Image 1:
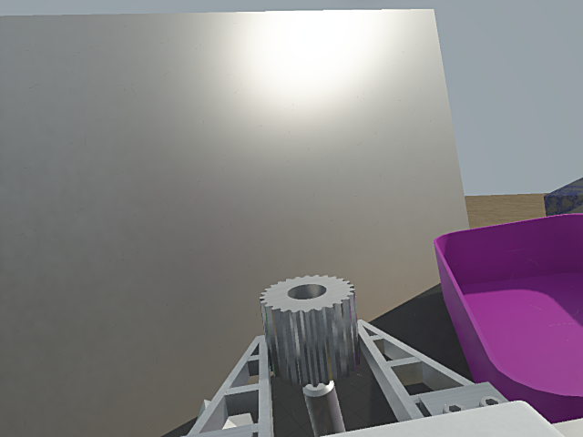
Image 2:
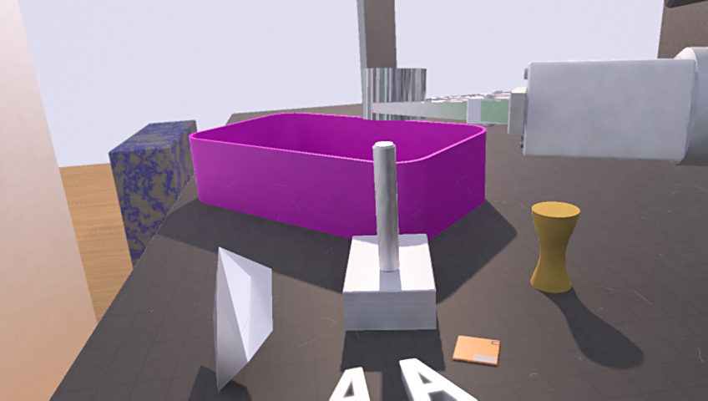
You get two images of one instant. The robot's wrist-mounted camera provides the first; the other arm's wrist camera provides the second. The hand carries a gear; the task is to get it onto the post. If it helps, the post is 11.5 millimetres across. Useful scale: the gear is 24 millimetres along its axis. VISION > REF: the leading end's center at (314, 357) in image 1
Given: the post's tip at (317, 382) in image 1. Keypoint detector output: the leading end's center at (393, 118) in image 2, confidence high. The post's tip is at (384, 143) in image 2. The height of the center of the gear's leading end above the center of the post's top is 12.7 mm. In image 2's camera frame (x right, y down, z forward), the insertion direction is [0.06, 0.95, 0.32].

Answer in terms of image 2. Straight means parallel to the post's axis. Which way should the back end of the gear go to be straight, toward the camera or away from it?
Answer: Toward the camera, by 6.4°.

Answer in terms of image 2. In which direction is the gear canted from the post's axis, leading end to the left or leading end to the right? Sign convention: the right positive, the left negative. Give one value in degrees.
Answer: -2.9

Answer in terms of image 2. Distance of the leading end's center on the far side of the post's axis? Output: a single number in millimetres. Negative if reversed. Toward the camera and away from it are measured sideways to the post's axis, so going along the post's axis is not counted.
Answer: -0.4

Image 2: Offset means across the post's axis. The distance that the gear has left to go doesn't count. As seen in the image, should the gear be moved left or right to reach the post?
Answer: Left

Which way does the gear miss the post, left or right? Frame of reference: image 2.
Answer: right
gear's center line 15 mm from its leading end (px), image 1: (309, 316)
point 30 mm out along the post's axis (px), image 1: (298, 305)
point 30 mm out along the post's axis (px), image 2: (381, 83)
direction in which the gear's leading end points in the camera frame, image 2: [0.00, 0.98, 0.22]
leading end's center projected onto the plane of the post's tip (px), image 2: (394, 143)
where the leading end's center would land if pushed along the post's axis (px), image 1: (322, 390)
